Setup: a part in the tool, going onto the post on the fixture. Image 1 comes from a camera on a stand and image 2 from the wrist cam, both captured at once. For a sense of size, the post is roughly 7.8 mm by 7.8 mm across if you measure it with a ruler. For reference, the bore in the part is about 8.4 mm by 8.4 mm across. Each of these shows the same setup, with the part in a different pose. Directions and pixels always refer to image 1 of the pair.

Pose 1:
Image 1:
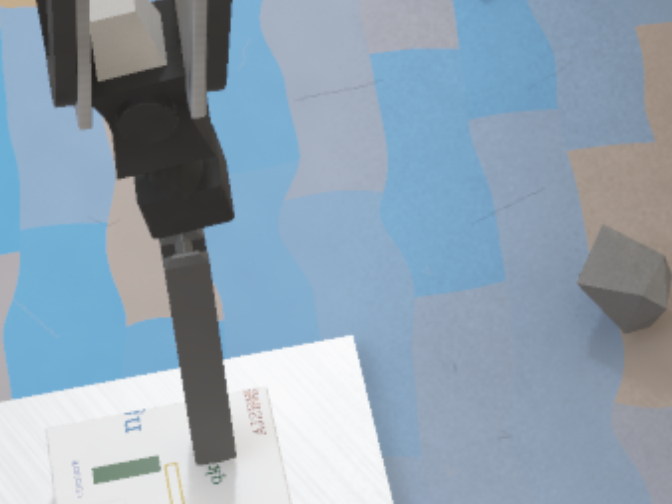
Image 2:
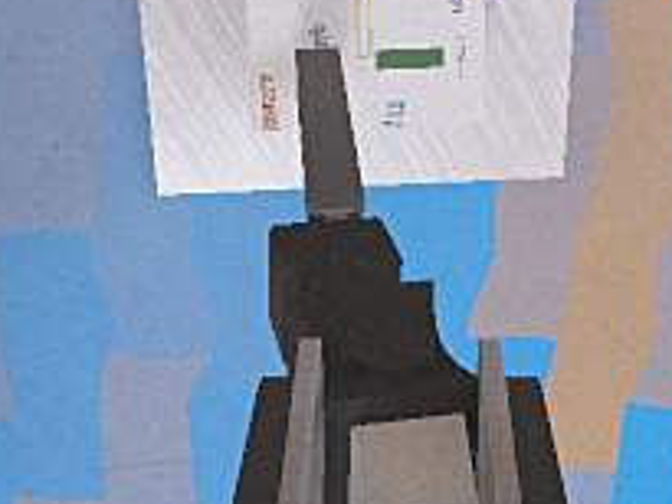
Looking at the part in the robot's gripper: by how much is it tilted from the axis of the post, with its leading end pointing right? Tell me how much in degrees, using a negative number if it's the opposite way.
9
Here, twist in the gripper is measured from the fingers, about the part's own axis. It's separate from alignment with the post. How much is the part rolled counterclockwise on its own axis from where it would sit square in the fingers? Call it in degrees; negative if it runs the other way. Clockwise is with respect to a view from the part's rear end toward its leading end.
-3
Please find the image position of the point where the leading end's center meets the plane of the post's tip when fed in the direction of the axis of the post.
(195, 242)

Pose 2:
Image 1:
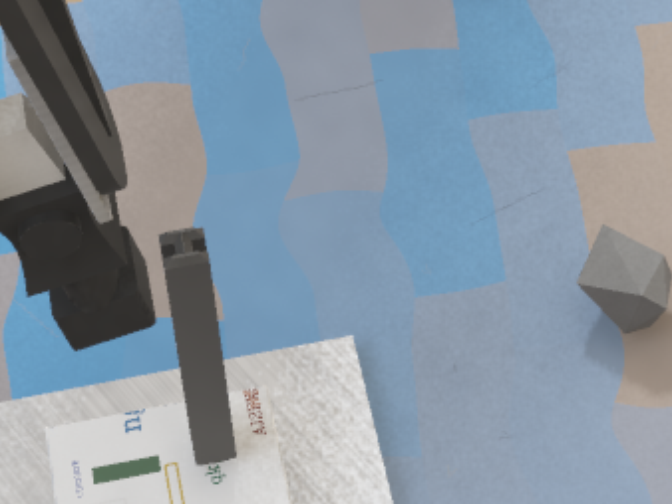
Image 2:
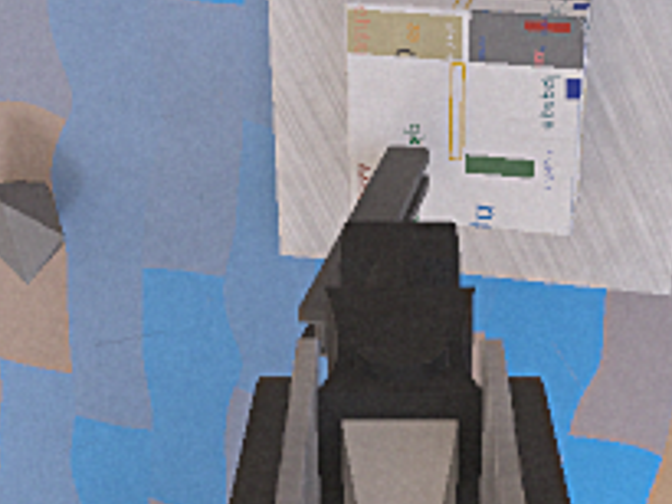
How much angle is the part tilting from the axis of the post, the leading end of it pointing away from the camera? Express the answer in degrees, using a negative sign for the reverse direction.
0
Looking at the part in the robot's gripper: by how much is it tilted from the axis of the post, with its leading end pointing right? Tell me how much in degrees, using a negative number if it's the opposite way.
12
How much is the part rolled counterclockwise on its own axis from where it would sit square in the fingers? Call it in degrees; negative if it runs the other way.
0
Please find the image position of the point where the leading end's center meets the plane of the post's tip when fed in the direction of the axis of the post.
(117, 346)
